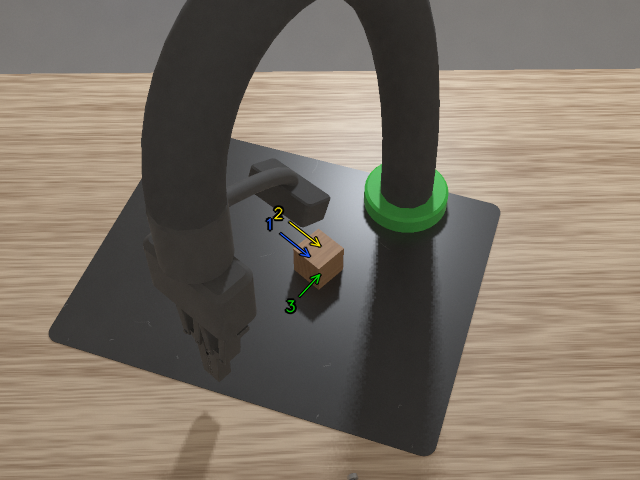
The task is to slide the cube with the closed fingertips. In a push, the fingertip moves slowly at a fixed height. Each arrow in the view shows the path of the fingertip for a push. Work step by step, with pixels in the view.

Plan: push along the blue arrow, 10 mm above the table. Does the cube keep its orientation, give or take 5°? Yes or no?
Center of mass: (318, 259)
Path: (280, 233) to (309, 256)
The line of the push goes through the center of mass.
That leaves almost no lever to turn it.
Answer: Yes
